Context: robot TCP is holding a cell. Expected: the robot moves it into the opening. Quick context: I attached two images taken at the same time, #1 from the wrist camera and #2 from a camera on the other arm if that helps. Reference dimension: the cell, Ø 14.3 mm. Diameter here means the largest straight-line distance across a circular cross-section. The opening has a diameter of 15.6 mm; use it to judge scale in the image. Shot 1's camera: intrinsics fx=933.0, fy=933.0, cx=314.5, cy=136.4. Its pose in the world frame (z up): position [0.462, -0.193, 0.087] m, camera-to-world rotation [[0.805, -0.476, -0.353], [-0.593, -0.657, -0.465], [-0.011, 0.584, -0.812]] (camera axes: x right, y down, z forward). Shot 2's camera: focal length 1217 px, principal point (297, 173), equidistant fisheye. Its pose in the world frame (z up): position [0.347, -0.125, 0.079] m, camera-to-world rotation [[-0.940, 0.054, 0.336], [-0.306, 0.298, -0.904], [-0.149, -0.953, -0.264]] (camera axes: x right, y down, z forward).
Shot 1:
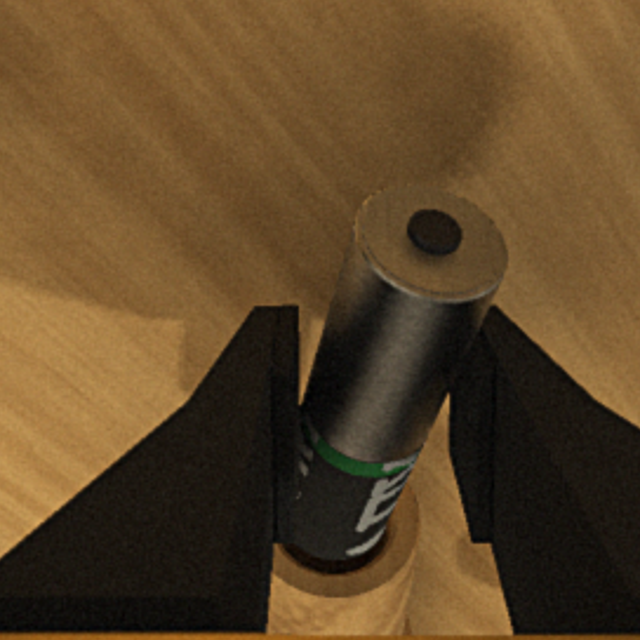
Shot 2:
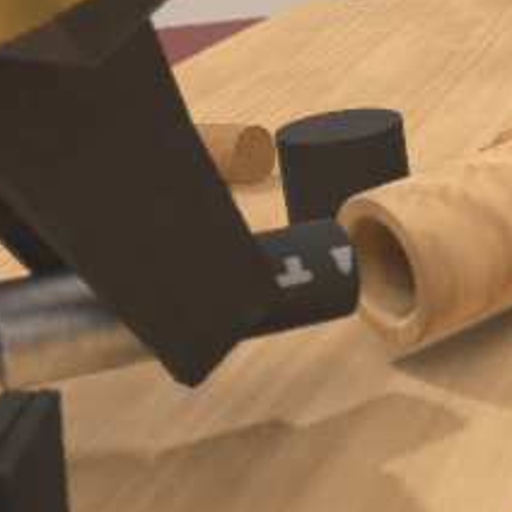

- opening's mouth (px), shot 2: (379, 272)
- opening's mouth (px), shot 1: (333, 514)
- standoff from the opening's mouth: 7.2 mm
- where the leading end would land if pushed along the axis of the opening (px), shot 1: (328, 536)
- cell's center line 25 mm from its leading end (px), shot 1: (373, 392)
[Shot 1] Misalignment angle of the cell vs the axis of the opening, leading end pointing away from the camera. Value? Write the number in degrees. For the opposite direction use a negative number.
5
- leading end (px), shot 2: (339, 267)
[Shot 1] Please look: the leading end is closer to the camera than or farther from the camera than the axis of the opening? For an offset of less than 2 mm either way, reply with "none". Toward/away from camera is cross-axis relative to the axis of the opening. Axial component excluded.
closer
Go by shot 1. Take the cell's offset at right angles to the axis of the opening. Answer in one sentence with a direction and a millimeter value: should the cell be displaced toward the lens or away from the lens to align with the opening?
It should be displaced 3.3 mm away from the lens.
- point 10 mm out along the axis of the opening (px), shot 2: (323, 294)
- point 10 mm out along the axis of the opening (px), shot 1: (336, 468)
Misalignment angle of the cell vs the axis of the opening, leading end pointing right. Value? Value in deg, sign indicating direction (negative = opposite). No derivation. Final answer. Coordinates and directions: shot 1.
-8
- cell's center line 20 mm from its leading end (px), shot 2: (208, 294)
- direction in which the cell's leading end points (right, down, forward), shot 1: [-0.17, 0.74, 0.65]
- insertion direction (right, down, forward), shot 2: [0.82, -0.27, 0.50]
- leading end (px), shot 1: (330, 504)
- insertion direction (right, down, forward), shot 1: [-0.03, 0.81, 0.58]
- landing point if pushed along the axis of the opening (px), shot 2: (379, 252)
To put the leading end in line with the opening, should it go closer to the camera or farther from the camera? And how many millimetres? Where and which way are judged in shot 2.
1.9 mm farther
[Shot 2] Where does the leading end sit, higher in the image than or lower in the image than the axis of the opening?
higher
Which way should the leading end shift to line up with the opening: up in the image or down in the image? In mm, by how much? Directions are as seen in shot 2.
2.7 mm down
